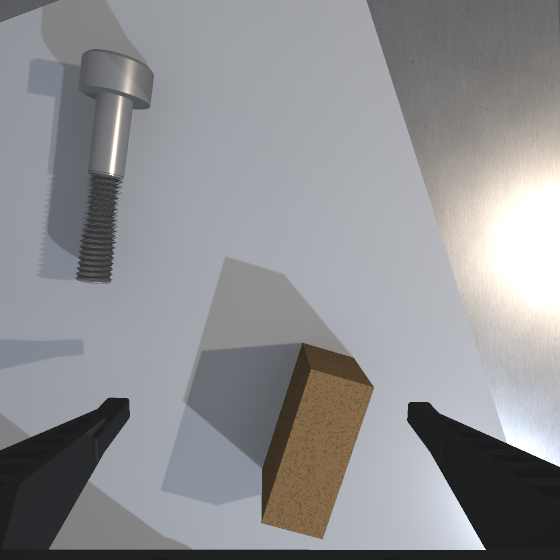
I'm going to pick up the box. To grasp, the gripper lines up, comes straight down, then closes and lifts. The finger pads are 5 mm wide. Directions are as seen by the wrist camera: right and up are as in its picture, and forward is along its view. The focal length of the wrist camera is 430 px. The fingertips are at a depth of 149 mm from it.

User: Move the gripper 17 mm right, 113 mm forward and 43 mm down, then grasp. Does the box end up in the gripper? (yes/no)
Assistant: yes

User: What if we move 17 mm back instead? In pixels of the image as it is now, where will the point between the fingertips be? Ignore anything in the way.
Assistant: (268, 426)

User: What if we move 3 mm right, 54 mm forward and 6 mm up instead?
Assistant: (279, 362)

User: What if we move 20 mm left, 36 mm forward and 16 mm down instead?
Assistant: (225, 423)

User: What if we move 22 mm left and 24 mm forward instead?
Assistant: (217, 392)

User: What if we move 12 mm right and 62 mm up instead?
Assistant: (304, 232)

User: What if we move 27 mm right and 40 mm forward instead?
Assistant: (332, 382)

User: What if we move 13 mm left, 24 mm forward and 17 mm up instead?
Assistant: (240, 349)

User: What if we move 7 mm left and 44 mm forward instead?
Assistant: (256, 380)
